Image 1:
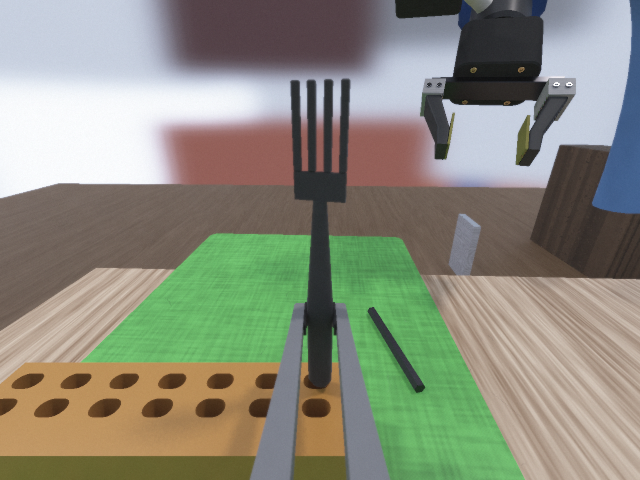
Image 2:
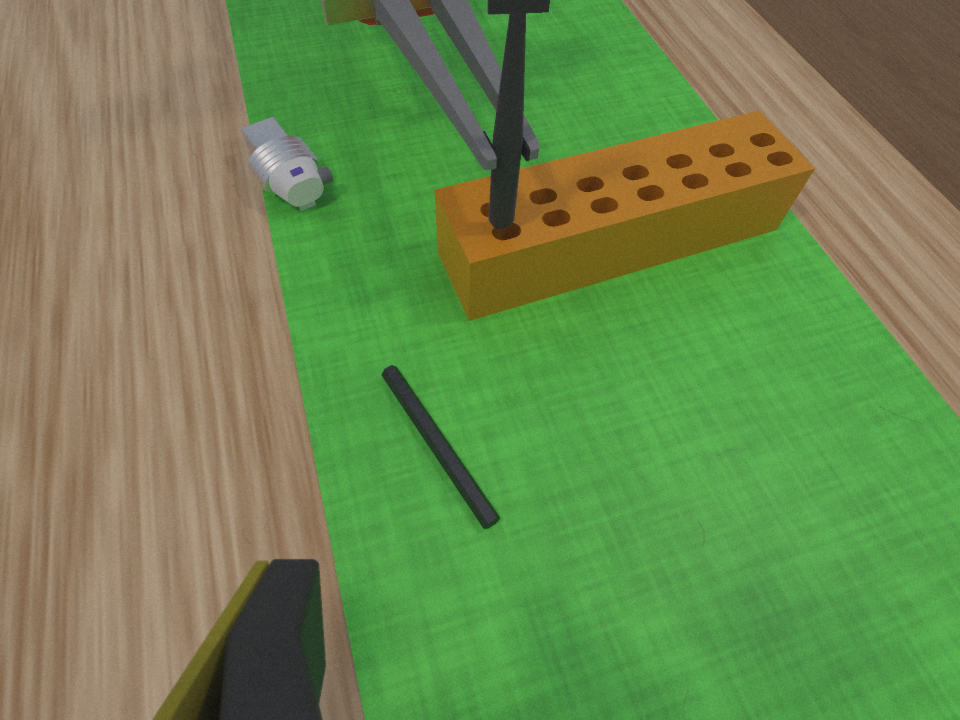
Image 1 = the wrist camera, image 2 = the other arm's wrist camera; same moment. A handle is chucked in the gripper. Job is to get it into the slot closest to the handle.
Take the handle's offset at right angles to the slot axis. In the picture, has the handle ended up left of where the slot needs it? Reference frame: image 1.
No

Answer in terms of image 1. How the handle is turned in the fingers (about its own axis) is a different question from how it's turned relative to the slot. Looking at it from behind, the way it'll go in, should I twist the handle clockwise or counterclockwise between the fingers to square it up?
counterclockwise

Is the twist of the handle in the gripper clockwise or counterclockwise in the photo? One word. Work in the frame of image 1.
clockwise

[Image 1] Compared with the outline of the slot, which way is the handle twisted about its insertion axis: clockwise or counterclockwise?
It's twisted clockwise.

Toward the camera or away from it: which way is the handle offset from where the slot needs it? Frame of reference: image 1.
Toward
